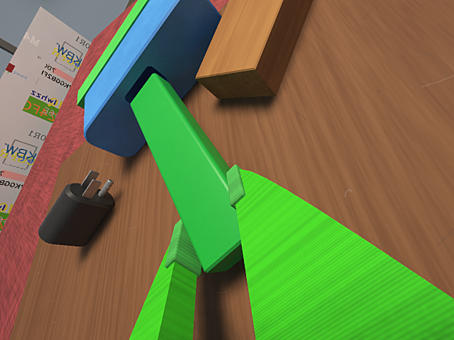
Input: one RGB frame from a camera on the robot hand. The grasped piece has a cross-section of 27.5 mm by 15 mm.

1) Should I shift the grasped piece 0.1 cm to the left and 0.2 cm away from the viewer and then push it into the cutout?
No. That move goes the wrong way. Swing the grasped piece's rear end 4.9 degrees to the left and 4.1 degrees toward the viewer, pivoting on its tip. Move the grasped piece 0.1 cm to the left and 0.2 cm toward the viewer. Then guide it straight in.
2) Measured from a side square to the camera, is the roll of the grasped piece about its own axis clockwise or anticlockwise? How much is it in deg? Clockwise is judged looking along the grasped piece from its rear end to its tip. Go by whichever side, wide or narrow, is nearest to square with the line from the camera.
27.0 degrees anticlockwise
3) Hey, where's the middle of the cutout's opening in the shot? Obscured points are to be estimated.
(146, 89)
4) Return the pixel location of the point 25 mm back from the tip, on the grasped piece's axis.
(161, 114)
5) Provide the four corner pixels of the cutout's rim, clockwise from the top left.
(148, 63), (169, 80), (144, 111), (122, 99)
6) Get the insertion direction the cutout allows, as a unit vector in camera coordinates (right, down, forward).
[-0.38, -0.67, 0.64]
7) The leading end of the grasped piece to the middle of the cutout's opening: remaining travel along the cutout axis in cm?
0.4 cm
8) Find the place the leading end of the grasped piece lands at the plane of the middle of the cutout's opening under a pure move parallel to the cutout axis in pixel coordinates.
(149, 91)
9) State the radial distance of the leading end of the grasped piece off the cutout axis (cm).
0.2
